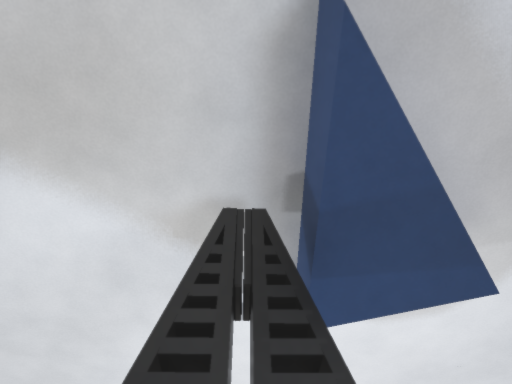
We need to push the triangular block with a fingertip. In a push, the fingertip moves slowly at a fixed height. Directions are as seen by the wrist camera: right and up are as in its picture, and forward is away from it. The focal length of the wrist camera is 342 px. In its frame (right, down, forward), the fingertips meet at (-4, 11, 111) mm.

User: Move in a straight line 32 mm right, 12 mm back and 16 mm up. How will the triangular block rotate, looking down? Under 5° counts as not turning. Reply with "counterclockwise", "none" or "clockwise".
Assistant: clockwise
